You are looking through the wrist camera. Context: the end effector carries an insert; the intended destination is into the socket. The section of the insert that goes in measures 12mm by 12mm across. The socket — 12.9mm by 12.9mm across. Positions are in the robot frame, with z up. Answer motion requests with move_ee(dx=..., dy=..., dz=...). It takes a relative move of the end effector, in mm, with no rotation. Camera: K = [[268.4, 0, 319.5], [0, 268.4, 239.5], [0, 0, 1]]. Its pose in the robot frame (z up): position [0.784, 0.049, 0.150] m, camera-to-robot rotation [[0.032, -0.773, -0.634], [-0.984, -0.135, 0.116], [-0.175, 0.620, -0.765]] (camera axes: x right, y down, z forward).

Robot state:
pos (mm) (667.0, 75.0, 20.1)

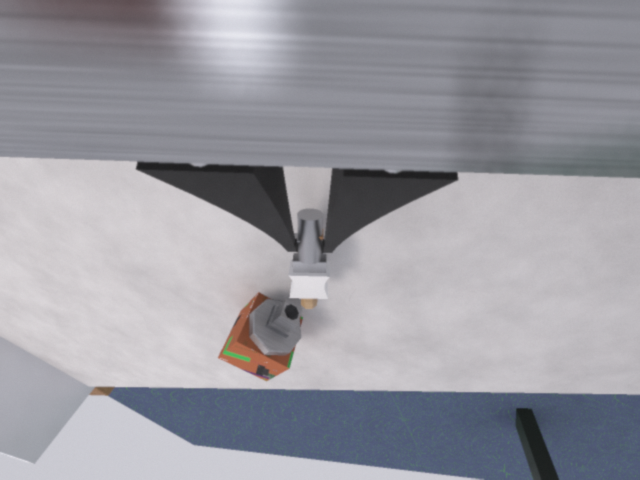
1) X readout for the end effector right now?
667.0 mm
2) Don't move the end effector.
move_ee(dx=0.0, dy=0.0, dz=0.0)
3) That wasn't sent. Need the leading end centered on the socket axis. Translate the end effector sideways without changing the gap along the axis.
move_ee(dx=0.9, dy=1.3, dz=-2.5)
